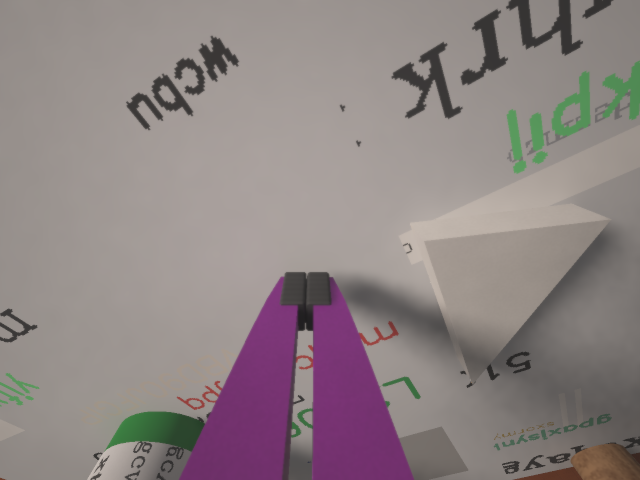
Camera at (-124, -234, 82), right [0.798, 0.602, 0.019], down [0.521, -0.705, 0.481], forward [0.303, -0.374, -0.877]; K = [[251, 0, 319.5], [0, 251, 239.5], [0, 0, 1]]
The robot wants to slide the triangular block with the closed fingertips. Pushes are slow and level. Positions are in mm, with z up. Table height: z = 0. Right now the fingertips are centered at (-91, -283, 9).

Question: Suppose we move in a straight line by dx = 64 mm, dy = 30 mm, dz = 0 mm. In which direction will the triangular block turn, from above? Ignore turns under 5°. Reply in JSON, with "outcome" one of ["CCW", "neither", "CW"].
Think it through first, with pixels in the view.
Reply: The push goes from (307, 285) to (480, 311).
In the view, it goes mostly right.
The center of mass is at (486, 284). Projected to the push's height, it's at (489, 287).
The push's line passes below the center of mass.
Pushing right, below the center of mass, turns it counterclockwise.
Answer: {"outcome": "CCW"}

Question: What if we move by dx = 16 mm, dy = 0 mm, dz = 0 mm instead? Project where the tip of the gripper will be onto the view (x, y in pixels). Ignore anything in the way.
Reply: (340, 304)

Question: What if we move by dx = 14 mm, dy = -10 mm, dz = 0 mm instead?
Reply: (321, 316)
